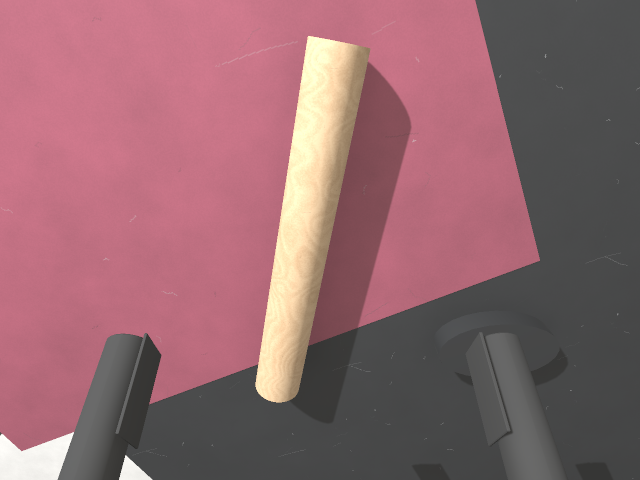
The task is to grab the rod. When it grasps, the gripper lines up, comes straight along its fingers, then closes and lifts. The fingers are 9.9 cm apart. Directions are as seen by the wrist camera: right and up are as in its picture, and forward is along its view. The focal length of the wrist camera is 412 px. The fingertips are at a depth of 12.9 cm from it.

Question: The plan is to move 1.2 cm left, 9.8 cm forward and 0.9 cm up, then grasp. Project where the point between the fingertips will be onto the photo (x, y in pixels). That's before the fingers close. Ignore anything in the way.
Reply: [294, 282]

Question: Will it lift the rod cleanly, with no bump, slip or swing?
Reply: Yes
